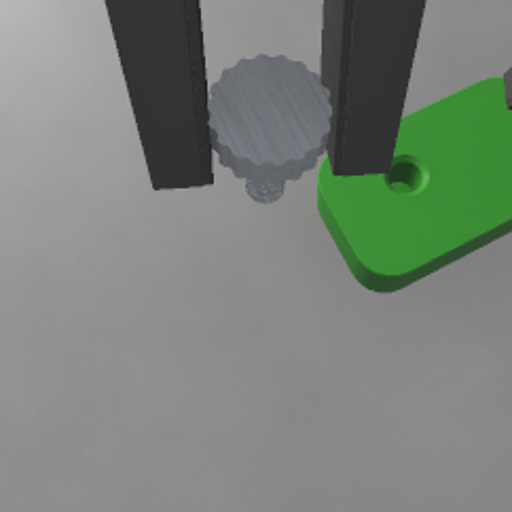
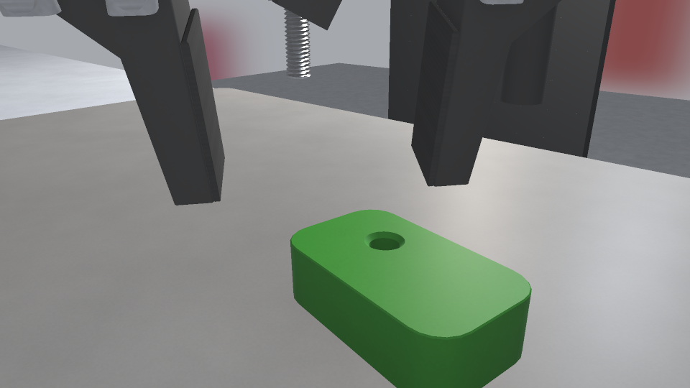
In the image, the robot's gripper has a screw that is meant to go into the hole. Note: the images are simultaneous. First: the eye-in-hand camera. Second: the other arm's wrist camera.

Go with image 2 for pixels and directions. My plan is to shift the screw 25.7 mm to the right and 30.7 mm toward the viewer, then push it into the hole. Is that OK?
Not yet. Tilt the screw's top 4.9 degrees away from the viewer, pivoting on its tip. Then make that move, and push it straight in.
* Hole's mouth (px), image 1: [406, 175]
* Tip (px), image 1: [265, 185]
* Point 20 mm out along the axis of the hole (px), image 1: [417, 143]
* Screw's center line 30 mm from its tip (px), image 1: [270, 111]
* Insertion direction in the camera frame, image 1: [0.02, 0.38, 0.93]
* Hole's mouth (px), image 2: [384, 240]
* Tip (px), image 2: [298, 76]
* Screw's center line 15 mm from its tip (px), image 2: [297, 27]
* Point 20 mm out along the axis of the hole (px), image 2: [385, 177]
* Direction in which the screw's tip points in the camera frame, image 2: [-0.01, 0.89, 0.45]
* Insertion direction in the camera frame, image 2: [0.01, 0.93, 0.37]
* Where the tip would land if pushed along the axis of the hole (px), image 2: [304, 202]
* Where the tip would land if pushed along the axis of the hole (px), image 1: [276, 248]

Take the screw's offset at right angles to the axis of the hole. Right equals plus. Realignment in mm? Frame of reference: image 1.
31.1 mm

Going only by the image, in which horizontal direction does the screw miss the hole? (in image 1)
Leftward
